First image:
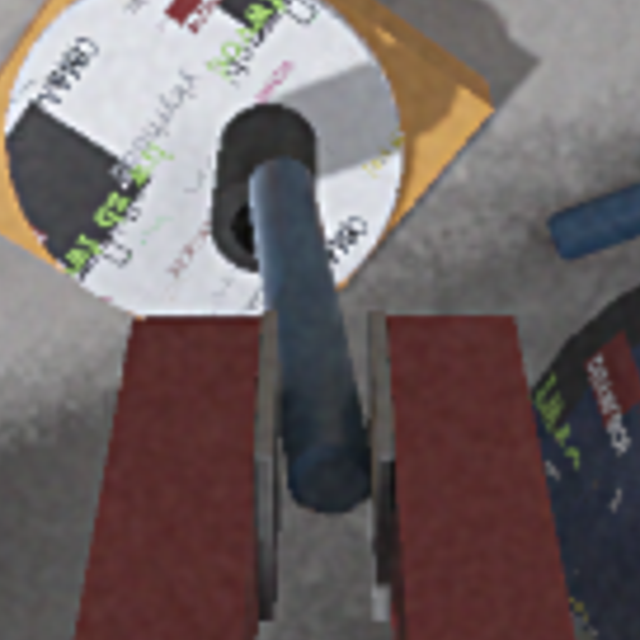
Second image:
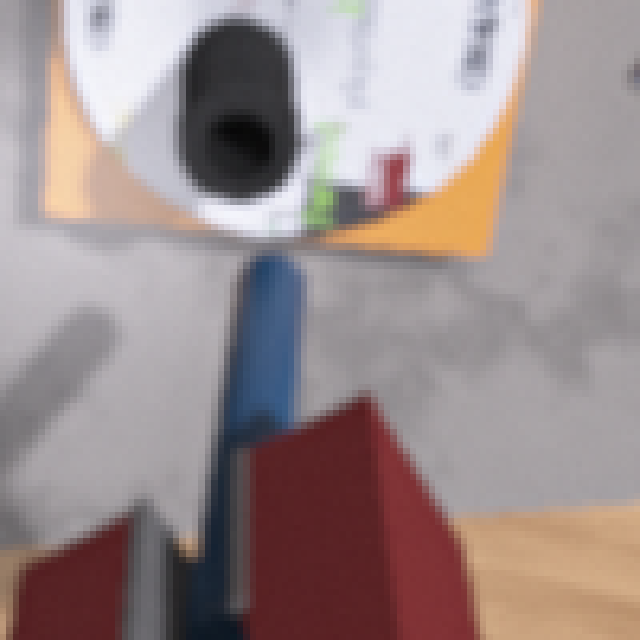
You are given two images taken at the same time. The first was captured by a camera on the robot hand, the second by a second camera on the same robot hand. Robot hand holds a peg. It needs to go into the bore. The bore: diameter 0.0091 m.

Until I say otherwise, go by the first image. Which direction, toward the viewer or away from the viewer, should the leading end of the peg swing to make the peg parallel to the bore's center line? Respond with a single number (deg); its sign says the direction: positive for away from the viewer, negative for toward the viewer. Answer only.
-0.6

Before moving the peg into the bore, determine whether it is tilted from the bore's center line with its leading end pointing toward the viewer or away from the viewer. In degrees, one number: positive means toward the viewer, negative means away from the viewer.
-0.6
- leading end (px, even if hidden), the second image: (271, 281)
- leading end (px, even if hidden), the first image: (281, 185)
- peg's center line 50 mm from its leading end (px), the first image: (316, 391)

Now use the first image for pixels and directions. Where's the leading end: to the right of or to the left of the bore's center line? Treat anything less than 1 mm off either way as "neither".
right

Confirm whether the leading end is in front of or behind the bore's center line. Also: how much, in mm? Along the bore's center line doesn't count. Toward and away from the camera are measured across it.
in front, 13 mm
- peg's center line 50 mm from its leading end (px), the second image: (242, 530)
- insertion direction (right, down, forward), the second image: [-0.02, -0.55, 0.83]
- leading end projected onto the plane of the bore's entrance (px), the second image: (269, 239)
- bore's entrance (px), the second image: (239, 146)
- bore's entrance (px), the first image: (263, 227)

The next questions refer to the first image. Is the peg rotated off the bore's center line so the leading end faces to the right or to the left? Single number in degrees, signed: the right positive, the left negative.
-5.4

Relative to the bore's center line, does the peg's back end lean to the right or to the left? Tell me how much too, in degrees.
right, 5.4°
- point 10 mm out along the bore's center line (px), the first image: (261, 261)
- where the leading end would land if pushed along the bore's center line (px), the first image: (283, 146)
